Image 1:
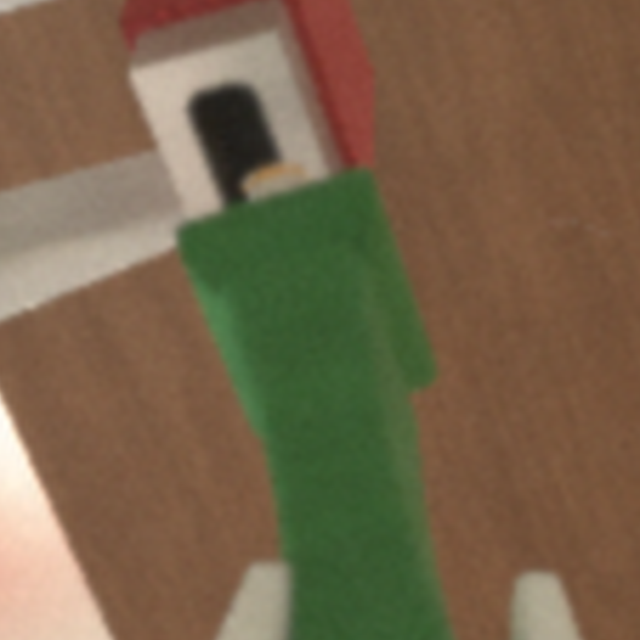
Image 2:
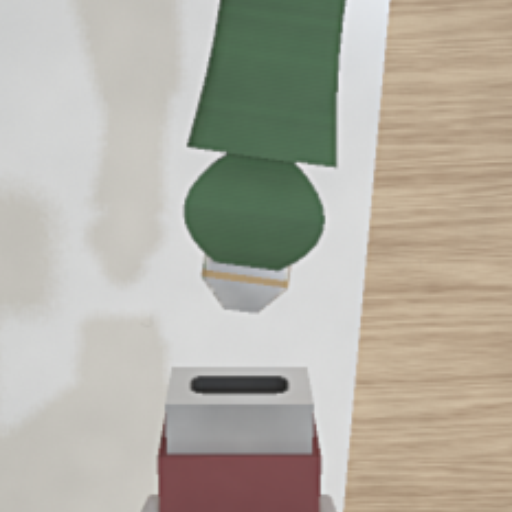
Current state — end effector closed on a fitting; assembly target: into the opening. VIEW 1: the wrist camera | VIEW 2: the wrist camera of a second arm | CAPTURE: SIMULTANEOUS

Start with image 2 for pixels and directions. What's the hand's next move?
Tilt the fitting's rear end 8° to the left and 7° nearer to the camera, pivoting on its tip. Move the fitting 4.9 mm nearer to the camera. Then guide it straight in.
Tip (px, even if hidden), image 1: [288, 200]
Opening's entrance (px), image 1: [242, 157]
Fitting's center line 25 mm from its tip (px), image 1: [323, 368]
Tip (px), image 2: [240, 310]
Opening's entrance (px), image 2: [239, 384]
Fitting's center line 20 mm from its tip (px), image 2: [257, 184]
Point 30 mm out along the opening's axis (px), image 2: [239, 199]
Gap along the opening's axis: 11.0 mm
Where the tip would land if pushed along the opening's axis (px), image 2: [240, 372]
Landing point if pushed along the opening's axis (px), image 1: [293, 145]
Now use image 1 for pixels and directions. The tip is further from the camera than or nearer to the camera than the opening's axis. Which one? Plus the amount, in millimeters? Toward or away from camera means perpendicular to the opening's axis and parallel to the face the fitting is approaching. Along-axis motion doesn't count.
1.8 mm nearer
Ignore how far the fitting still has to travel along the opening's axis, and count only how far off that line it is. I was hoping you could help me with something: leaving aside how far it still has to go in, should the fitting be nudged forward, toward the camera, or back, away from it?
back
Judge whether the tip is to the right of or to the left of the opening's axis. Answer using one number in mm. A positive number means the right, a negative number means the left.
4.6
